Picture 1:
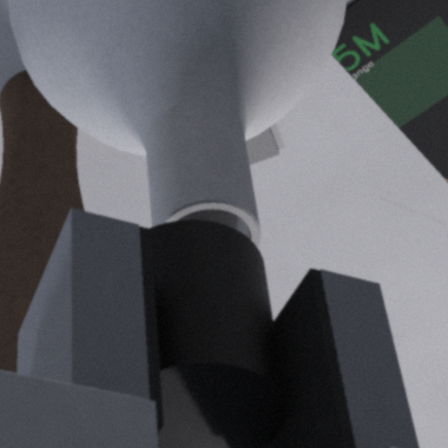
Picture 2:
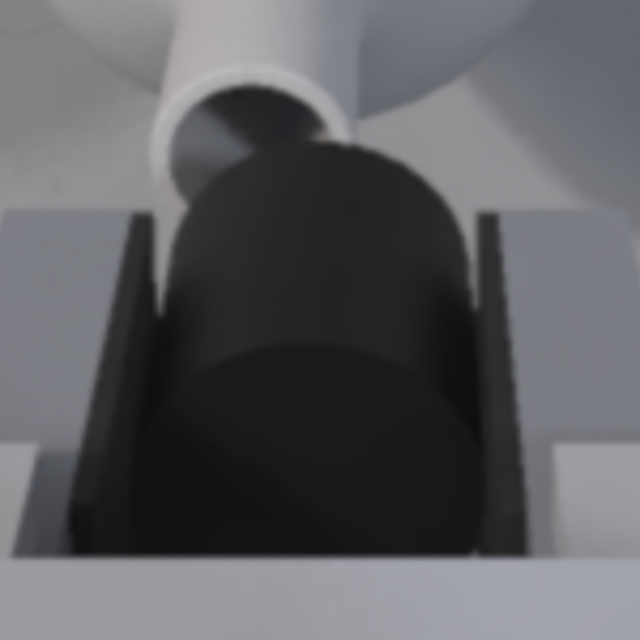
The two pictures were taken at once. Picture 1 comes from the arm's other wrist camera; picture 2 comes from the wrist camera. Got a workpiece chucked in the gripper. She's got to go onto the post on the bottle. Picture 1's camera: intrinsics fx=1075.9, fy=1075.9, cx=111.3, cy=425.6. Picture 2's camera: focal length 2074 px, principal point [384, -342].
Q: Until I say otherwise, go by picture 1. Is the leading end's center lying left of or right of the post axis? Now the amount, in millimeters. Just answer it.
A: left, 3.0 mm

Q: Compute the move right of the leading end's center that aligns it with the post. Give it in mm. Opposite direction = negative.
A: 3.0

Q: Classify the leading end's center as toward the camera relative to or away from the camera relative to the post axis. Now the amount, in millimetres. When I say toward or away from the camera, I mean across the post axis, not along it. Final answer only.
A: toward, 4.0 mm
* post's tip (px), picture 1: [207, 242]
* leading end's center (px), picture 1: [185, 276]
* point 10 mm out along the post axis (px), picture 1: [214, 302]
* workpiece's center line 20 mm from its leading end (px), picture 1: [198, 418]
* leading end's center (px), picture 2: [319, 273]
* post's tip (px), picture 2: [252, 159]
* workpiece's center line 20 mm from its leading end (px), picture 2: [307, 496]
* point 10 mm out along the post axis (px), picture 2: [242, 248]
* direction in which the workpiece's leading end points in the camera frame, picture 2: [0.00, -0.27, 0.96]
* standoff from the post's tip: 9.2 mm
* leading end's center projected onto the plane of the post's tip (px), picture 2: [324, 190]
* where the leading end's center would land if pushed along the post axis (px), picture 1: [179, 221]
